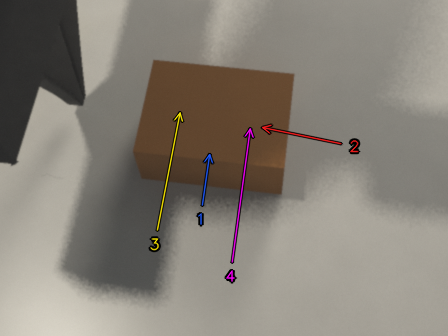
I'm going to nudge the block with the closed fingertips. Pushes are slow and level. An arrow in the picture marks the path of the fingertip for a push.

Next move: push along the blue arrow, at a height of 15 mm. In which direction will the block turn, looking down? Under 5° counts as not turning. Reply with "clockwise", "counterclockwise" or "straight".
straight
